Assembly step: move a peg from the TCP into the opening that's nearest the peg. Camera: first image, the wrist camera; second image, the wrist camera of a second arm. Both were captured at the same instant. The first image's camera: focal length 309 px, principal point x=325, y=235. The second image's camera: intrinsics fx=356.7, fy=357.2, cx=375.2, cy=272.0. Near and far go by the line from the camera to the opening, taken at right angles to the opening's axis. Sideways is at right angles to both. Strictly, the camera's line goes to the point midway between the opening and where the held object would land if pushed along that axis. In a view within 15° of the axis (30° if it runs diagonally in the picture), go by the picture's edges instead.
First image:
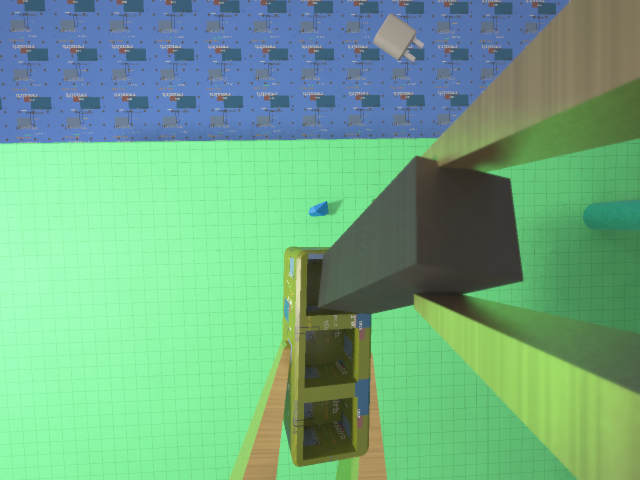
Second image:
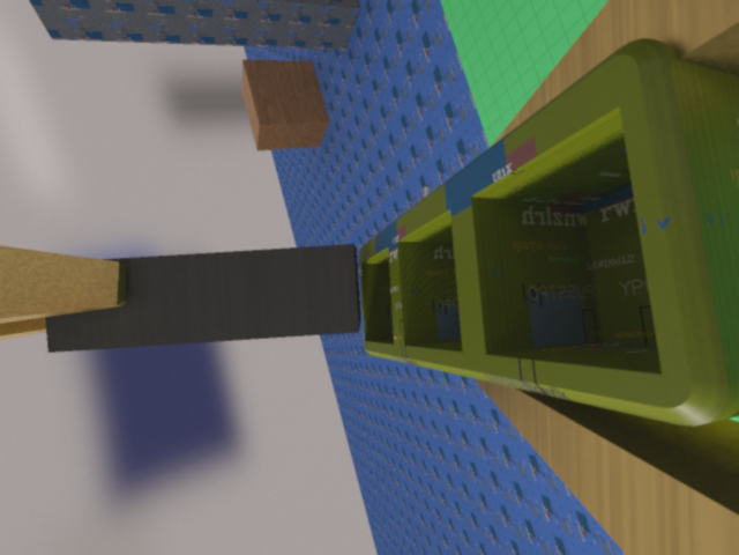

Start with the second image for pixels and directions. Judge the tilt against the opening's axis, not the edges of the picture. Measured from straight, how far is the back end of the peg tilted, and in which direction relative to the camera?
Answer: 18.2°, away from the camera
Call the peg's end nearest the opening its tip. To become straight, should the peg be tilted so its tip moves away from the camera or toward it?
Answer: It should be tilted so its tip moves away from the camera.
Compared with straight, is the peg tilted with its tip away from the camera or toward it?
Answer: It's tilted with its tip toward the camera.
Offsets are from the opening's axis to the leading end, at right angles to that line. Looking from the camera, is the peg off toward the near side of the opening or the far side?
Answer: Far side
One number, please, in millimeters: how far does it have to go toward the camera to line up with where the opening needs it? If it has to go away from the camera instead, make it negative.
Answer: +3.0 mm
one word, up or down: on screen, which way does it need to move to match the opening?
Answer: down
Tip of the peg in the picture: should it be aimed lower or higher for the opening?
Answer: lower
